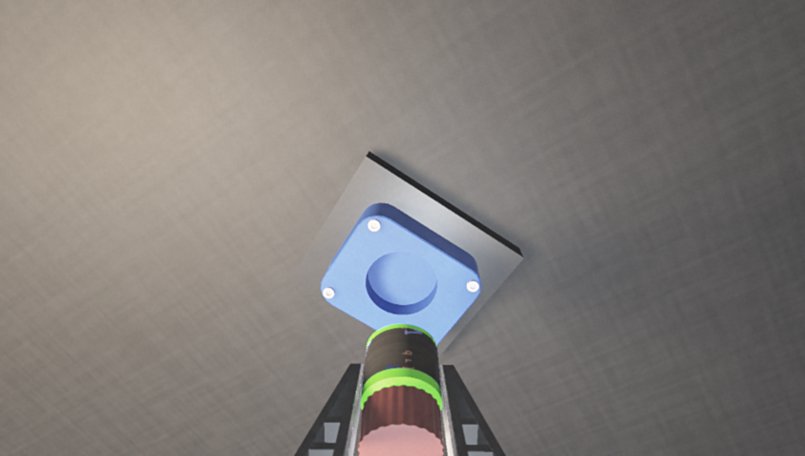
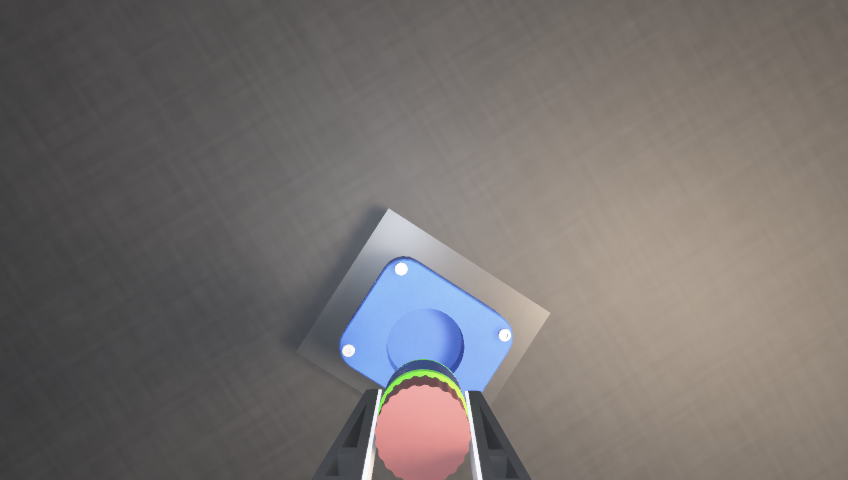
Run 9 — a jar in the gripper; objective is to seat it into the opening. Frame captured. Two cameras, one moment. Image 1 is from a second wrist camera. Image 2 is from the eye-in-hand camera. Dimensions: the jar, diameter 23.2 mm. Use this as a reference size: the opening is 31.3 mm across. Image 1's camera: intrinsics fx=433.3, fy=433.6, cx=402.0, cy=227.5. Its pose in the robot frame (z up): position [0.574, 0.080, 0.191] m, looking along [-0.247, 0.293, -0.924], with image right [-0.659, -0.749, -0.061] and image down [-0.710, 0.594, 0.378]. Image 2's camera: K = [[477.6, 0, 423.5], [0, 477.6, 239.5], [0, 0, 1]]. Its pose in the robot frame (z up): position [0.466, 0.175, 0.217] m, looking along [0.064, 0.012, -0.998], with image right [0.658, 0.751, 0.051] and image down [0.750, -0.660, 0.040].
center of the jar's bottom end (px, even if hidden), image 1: x=402, y=345
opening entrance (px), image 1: x=401, y=284
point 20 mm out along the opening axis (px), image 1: x=397, y=310
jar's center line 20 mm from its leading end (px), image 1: x=401, y=396
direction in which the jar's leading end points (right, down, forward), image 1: [0.01, -0.50, 0.87]
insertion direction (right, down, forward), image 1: [0.06, -0.38, 0.92]
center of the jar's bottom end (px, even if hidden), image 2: x=423, y=396
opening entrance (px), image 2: x=425, y=347
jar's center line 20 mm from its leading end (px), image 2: x=422, y=414
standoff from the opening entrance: 4.6 cm
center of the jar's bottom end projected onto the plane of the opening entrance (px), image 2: x=417, y=354
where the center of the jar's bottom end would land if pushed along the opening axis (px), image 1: x=408, y=278
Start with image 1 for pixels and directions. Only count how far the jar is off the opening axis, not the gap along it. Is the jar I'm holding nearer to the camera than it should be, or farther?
It's nearer than it should be.
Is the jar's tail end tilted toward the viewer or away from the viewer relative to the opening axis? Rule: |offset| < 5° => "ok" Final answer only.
away
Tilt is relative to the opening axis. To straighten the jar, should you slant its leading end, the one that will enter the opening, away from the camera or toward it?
away
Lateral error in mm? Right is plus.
3 mm
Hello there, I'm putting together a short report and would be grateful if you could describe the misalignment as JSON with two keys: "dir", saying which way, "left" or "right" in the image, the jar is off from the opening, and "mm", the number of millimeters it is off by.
{"dir": "right", "mm": 3}
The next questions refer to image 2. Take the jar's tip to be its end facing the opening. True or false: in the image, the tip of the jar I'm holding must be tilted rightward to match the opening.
False
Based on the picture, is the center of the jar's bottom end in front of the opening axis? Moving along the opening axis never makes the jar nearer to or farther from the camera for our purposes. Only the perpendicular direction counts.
no
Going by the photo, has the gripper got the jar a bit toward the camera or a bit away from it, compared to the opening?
A bit away from the camera, 2 mm.
